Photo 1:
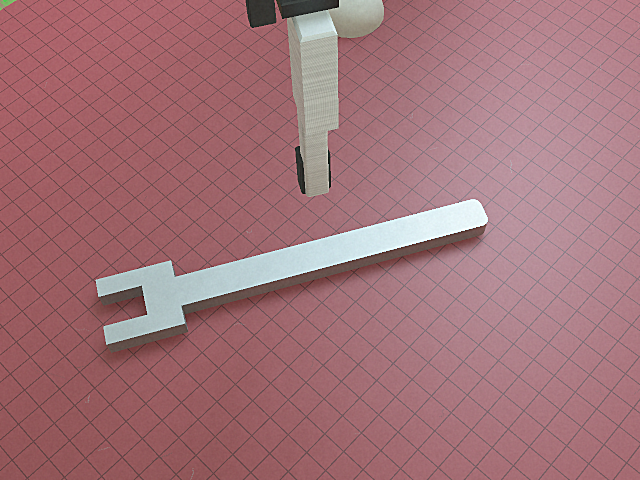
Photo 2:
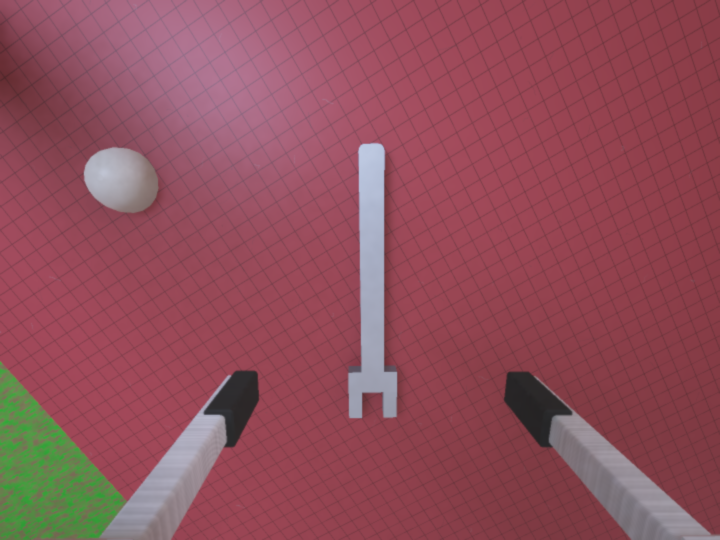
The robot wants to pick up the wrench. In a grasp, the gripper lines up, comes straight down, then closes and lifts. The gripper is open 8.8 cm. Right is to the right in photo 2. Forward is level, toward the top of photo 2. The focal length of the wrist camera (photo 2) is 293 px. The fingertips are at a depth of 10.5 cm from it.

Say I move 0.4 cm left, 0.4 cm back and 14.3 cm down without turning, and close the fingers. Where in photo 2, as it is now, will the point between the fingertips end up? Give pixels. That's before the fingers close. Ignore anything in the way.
(362, 292)

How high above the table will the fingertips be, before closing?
0.4 cm

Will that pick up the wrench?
Yes.

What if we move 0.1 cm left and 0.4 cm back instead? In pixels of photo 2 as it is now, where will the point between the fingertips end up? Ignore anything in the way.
(379, 396)

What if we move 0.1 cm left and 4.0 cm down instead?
(374, 339)

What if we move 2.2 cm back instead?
(381, 440)

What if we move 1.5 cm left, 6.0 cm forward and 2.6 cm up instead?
(330, 215)
